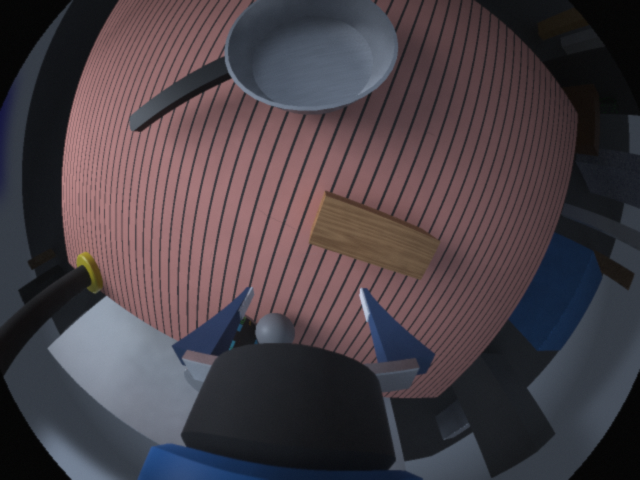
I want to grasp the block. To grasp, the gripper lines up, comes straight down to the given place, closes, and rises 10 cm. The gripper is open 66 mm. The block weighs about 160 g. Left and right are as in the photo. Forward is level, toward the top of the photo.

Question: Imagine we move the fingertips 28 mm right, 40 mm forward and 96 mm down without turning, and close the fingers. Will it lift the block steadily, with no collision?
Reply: No
